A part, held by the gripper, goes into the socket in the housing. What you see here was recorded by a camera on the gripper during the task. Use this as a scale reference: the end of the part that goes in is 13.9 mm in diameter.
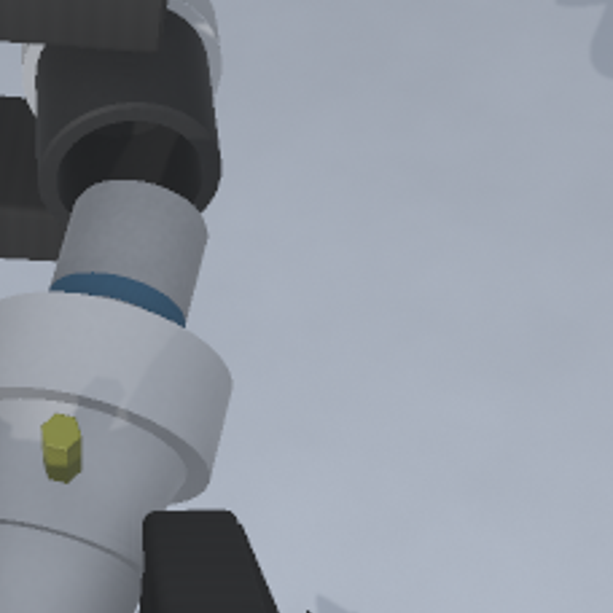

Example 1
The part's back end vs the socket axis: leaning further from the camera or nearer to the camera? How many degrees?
further, 14 degrees
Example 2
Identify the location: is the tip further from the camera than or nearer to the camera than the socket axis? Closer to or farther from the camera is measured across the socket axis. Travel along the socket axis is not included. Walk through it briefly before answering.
Tip at [141, 218], socket at [129, 179]
Gap along the axis ≈ 10.6 mm
Pushed straight in, it lands at [136, 148]
Its miss has a component of 30.3 px nearer to the camera
Scale that way ≈ 7.26 px/mm
Offset = 30.3 / 7.26 = 4.2 mm
Answer: nearer
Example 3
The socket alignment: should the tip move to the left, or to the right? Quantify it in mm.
left, 1.0 mm
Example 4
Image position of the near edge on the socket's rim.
[124, 121]
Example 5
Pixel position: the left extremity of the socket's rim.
[56, 187]
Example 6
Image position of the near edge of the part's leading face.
[134, 180]
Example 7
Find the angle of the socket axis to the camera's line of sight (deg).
42 degrees
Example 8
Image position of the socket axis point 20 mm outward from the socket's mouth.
[139, 316]
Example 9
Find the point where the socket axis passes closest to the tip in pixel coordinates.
[134, 249]
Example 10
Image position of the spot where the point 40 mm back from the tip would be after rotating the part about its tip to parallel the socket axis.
[167, 548]
